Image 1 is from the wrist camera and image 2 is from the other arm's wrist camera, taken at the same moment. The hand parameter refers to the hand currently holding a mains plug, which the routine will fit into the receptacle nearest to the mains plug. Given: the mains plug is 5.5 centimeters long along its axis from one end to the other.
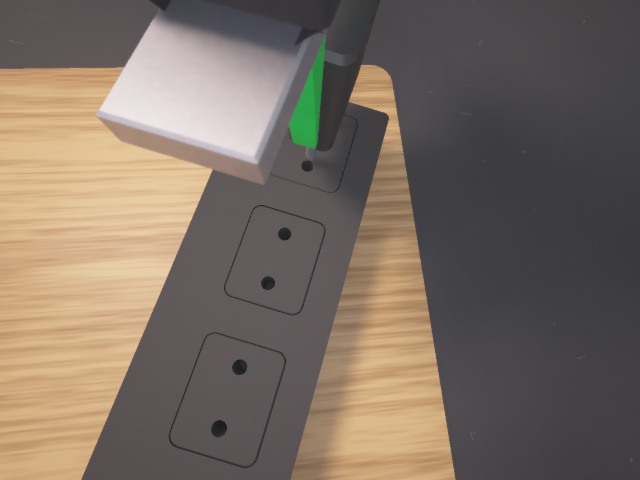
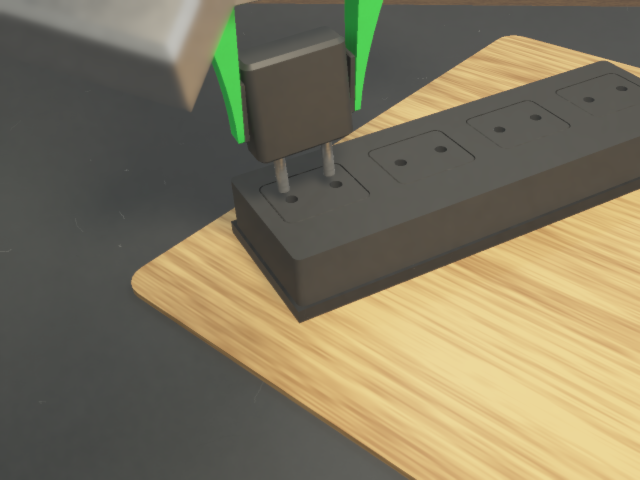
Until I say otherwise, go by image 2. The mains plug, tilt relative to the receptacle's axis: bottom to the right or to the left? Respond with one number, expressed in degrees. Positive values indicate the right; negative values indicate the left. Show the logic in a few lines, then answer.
Bottom at (307, 182)
50 mm back along its center line: (289, 59)
If it were straight, that would be at (298, 59)
The difference has a component of 8.4 px to the left
At about 2.96 px/mm, that's 8.4 / 2.96 = 2.8 mm
Its tail end leans asin(2.8 / 50) = 3° that way, so its bottom points to the right
Answer: 3
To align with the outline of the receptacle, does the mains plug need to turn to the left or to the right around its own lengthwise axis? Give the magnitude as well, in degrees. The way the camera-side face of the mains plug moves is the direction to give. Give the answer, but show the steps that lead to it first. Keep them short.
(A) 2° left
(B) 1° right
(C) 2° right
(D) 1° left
Across its bottom, its midline runs from (278, 192) to (334, 172)
Matched to the receptacle, that would run from (279, 193) to (334, 172)
So it's rolled about 2° to the left
Answer: C
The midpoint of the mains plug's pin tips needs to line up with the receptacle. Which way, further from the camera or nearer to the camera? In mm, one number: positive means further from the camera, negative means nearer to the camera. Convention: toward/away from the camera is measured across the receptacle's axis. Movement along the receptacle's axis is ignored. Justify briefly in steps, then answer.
Image 2: bottom at (307, 182), receptacle at (314, 191)
Image 1: bottom at (318, 134), receptacle at (314, 145)
Let g be the gap along the axis, d the offset away from image 2's camera, and s the offset to the right in image 2
s ≈ -2.4 mm
In image 2 it looks 3.6 mm out along the axis: 0.82 g + 0.57 d = 3.6
In image 1 it looks 4.2 mm out along the axis: 0.51 g - 0.5 d - 0.7 s = 4.2
Solving: g = 4.6 mm, d = -0.3 mm
Answer: 0.3
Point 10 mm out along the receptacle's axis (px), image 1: (316, 131)
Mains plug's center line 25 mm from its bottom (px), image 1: (327, 88)
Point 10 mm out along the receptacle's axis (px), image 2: (312, 169)
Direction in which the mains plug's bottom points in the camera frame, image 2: [0.11, 0.78, 0.61]
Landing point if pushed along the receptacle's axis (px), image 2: (307, 192)
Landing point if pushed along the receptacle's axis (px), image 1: (317, 141)
